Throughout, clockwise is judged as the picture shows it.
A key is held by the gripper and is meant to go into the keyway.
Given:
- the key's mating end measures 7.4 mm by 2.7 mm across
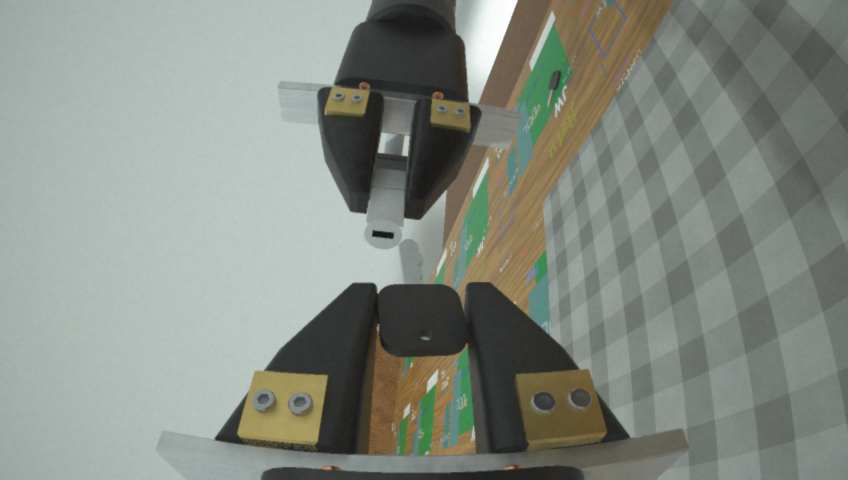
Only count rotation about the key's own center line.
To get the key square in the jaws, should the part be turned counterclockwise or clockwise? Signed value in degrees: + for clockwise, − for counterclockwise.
-7
